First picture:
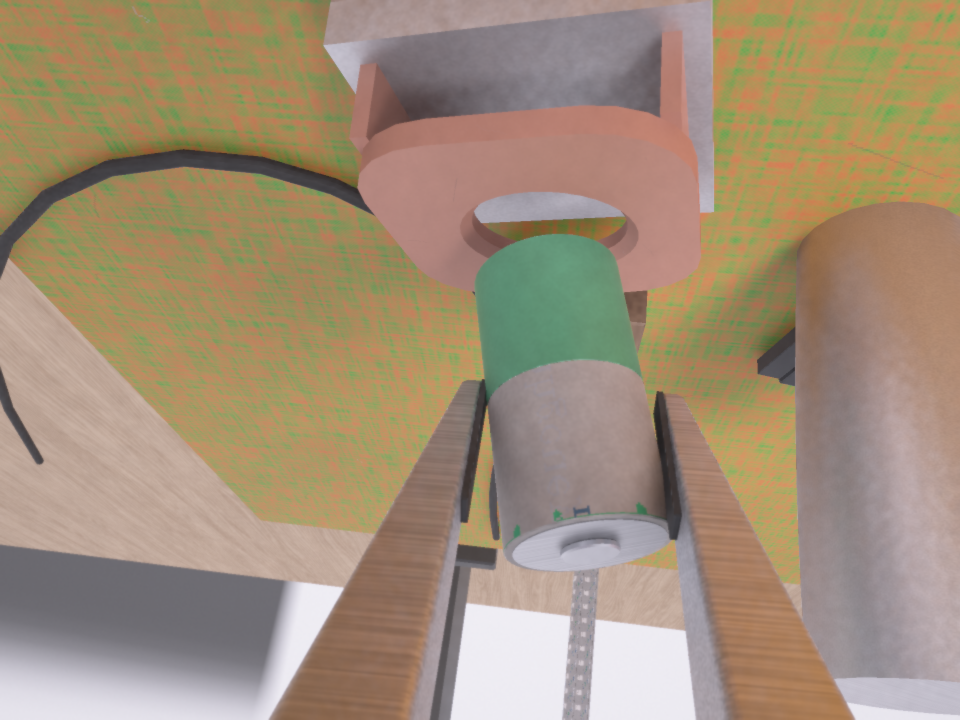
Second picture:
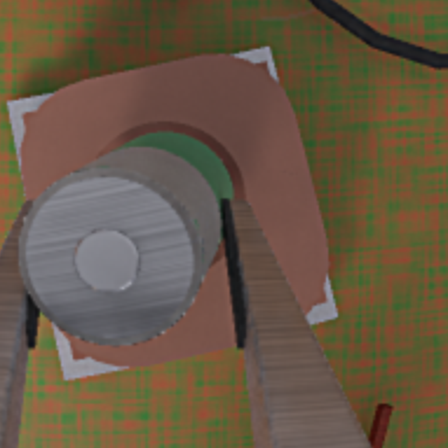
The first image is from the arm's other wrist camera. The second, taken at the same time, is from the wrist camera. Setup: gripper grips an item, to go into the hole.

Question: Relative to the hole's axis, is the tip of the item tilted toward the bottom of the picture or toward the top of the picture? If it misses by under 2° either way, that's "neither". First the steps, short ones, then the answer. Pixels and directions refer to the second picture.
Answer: Tip at [165, 198]
50 mm back along its center line: [108, 259]
If it were straight, that would be at [177, 179]
The difference has a component of 79.2 px toward the bottom of the picture
At about 7.19 px/mm, that's 79.2 / 7.19 = 11.0 mm
Its back end leans asin(11.0 / 50) = 13° that way, so its tip points toward the top of the picture
Answer: up

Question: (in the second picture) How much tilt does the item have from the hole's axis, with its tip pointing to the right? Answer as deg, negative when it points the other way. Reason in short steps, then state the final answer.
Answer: Tip at [165, 198]
50 mm back along its center line: [108, 259]
If it were straight, that would be at [177, 179]
The difference has a component of 69.1 px to the left
At about 7.39 px/mm, that's 69.1 / 7.39 = 9.4 mm
Its back end leans asin(9.4 / 50) = 11° that way, so its tip points to the right
Answer: 11
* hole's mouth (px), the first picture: [548, 235]
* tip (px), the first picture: [545, 278]
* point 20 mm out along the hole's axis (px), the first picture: [541, 338]
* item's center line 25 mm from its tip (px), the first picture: [565, 400]
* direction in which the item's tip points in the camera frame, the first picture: [-0.09, -0.86, 0.51]
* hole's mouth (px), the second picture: [164, 201]
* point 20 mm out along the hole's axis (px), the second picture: [167, 195]
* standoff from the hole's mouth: 8.5 mm
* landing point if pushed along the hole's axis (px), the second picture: [164, 200]
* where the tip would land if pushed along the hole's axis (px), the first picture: [548, 236]

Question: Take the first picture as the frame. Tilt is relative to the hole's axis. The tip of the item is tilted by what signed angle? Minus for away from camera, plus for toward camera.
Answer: -13°

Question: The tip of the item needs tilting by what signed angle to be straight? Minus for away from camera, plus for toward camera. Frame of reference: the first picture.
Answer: +13°
